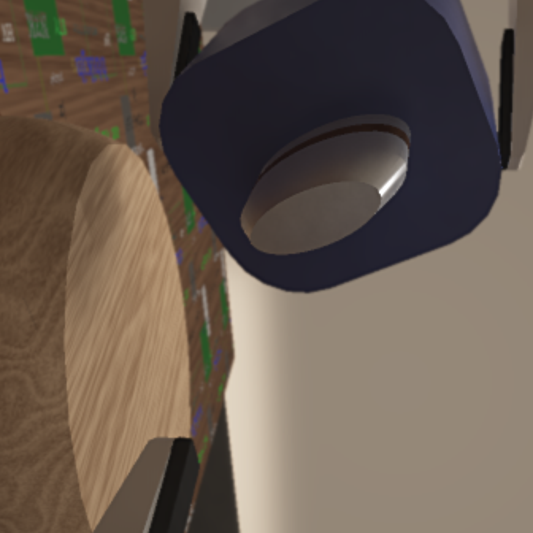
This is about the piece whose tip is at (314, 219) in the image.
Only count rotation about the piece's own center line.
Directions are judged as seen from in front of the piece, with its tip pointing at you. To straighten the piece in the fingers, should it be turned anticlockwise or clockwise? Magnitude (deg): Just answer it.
clockwise, 27 degrees

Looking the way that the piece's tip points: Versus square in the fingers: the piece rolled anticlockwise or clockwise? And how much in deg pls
clockwise, 27 degrees
